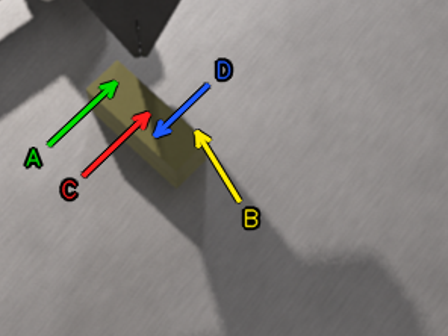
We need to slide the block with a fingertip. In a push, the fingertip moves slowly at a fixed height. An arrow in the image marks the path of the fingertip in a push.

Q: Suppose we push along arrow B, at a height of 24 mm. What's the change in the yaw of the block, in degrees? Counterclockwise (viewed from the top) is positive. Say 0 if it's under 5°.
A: 13
